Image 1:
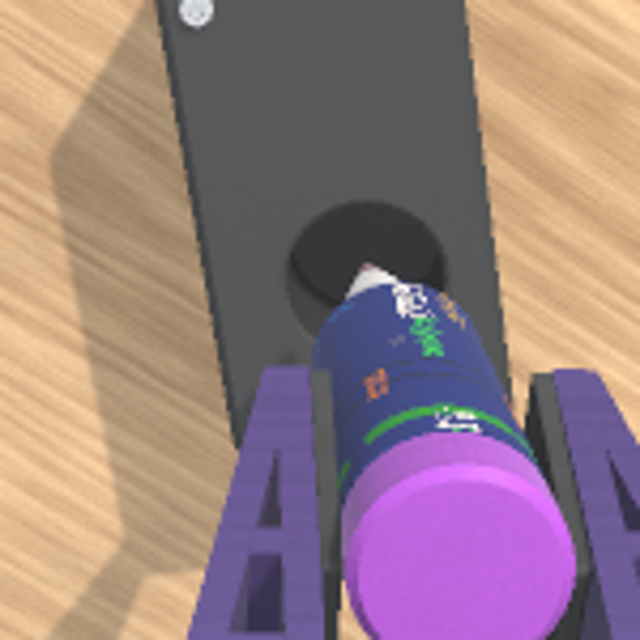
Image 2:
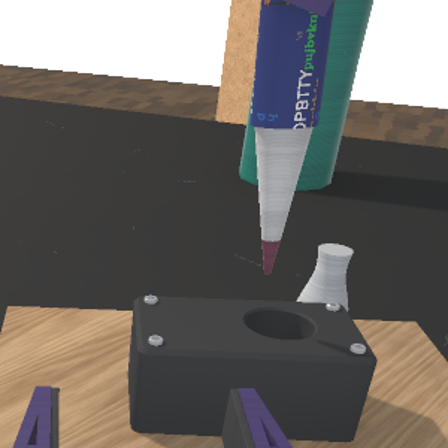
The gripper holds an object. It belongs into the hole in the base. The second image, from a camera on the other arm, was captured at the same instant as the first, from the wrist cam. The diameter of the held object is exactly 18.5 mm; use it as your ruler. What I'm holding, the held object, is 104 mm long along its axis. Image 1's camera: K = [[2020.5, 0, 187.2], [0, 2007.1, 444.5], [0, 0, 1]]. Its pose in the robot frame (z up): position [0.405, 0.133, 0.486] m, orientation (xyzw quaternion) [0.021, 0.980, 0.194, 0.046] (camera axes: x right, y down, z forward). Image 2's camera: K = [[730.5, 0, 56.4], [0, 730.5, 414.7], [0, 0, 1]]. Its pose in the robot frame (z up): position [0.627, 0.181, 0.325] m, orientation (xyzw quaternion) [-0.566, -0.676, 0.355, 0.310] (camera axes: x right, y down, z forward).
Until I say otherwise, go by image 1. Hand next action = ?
Tilt the object's tail end 4.2° left and 3.7° farther from the camera, pivoting on its leading end. Shift the object 7 mm farther from the camera. Then guide it straight in.
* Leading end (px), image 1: x=367, y=270
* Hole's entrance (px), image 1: x=365, y=282
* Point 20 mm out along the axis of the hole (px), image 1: x=364, y=330
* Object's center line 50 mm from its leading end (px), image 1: x=402, y=383
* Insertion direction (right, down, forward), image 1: [0.08, -0.38, 0.92]
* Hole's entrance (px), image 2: x=280, y=322
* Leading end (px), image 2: x=267, y=273
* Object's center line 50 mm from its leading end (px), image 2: x=286, y=97
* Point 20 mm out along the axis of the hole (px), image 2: x=292, y=263
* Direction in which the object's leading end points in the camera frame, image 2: [0.03, 0.87, 0.48]
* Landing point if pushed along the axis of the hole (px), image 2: x=258, y=320
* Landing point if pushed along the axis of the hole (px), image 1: x=367, y=235
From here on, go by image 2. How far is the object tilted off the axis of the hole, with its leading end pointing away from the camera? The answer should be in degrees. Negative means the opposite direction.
-3.7
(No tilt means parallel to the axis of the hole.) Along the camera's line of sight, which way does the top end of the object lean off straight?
Away from the camera
